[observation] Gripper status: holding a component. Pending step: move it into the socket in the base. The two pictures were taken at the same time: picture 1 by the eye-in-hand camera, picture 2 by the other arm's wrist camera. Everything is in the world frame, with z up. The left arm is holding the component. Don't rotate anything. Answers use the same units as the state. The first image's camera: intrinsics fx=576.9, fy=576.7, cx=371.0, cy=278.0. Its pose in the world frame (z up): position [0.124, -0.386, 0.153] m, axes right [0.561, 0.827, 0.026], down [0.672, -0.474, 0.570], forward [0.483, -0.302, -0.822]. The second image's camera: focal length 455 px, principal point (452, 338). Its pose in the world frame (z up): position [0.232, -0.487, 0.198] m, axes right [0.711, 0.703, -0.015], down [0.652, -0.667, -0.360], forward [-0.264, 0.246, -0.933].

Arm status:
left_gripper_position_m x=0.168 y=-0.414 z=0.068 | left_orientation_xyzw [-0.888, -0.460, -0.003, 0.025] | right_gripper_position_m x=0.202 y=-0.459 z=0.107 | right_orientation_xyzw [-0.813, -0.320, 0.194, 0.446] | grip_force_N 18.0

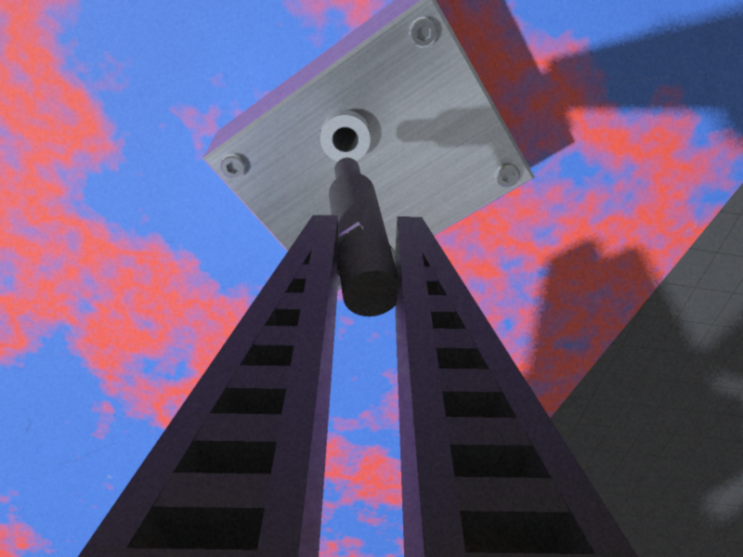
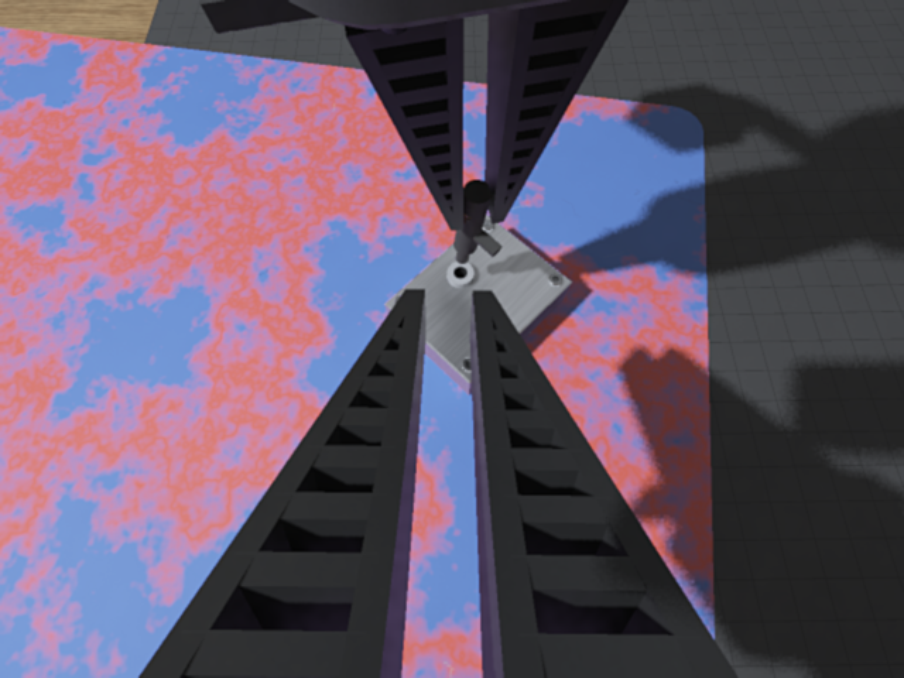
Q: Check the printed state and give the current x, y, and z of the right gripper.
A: x=0.202 y=-0.459 z=0.107
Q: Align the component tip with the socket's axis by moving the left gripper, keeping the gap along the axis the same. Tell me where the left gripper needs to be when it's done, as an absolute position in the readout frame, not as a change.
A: x=0.167 y=-0.414 z=0.068
